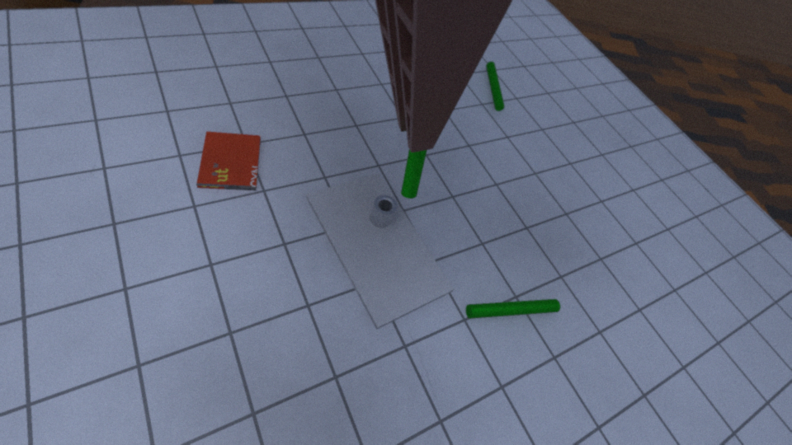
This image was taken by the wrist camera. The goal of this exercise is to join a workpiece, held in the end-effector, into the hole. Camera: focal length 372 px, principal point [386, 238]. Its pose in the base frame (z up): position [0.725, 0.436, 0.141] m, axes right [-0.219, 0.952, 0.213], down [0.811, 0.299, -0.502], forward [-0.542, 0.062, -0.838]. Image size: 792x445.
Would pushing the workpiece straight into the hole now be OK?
No. Swing the workpiece's rear end 9° right and 14° toward the camera, pivoting on its tip. Shift the workpiece 6.9 mm left and 9.6 mm away from the camera. Then slide it straight in.

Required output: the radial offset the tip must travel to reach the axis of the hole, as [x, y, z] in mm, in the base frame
[-10.2, -6.0, 0.0]

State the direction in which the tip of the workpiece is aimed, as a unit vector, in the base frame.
[0.25, 0.14, -0.96]

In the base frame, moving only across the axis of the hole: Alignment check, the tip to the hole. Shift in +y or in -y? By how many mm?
-y, 6.0 mm

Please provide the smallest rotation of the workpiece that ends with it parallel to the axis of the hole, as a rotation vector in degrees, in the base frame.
[-8, 15, 0]
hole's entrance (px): [385, 204]
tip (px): [408, 193]
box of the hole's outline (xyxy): [378, 198, 392, 210]
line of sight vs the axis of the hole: 38°
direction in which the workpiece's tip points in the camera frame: [-0.13, 0.73, 0.67]
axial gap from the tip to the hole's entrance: 23.3 mm
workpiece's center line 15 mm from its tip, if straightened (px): [421, 166]
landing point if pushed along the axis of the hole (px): [394, 227]
